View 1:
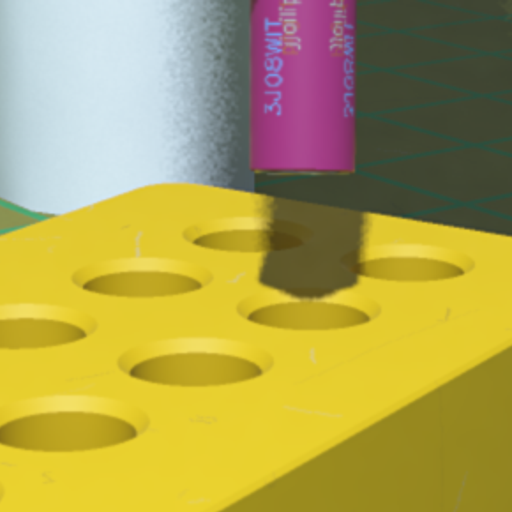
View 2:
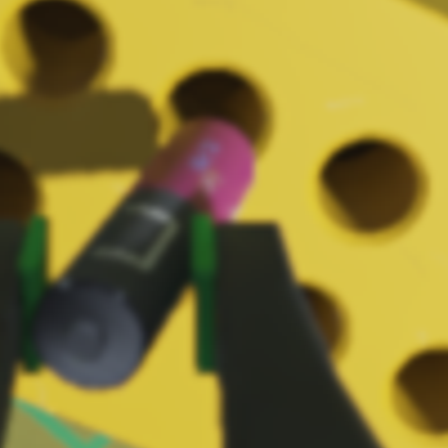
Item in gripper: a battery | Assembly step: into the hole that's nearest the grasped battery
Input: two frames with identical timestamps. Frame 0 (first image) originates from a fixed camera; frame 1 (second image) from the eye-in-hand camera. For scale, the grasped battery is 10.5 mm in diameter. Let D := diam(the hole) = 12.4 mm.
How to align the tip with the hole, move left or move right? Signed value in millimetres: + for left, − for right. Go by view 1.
-0.7

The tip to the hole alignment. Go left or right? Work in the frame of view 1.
Right

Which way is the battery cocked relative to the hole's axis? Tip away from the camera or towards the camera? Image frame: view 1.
Towards

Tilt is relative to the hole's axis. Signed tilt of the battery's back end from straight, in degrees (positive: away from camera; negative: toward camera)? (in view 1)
+14.7°
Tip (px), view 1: (302, 173)
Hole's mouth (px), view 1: (309, 308)
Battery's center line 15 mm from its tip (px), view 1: (303, 21)
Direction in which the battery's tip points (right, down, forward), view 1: [-0.01, 1.00, 0.09]
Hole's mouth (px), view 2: (213, 120)
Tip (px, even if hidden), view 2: (209, 164)
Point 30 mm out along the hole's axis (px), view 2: (220, 207)
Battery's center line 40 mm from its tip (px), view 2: (101, 317)
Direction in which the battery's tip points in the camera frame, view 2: [0.25, -0.32, 0.91]
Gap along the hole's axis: 13.8 mm
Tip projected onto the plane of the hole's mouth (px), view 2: (207, 127)
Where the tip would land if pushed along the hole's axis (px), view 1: (301, 306)
